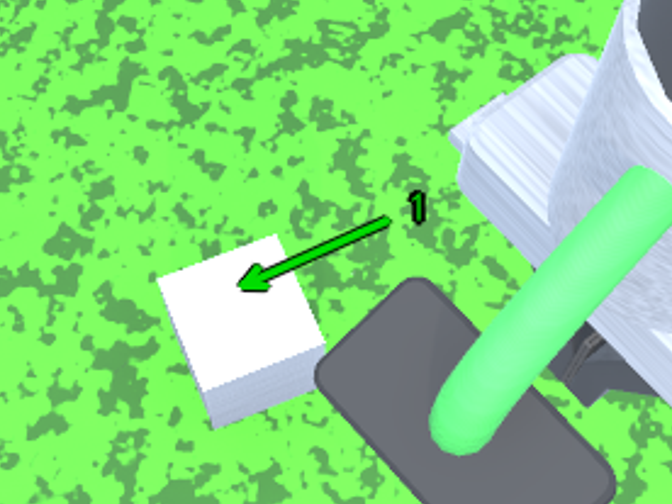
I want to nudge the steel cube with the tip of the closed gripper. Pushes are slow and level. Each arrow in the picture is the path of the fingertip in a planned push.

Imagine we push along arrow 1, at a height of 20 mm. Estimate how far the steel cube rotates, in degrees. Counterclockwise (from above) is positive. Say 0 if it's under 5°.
27
